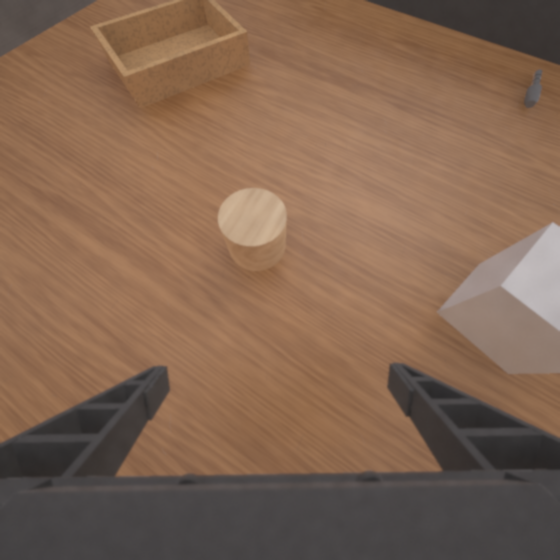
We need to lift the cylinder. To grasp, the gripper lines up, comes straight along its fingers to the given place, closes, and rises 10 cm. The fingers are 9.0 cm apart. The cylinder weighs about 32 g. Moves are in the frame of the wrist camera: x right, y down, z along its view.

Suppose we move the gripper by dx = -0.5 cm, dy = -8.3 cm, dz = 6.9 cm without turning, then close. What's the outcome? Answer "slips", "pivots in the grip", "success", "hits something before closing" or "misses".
success

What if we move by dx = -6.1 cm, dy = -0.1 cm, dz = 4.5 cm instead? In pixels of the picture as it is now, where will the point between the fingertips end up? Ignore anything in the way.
(175, 345)

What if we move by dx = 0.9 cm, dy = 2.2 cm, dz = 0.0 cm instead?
(300, 429)
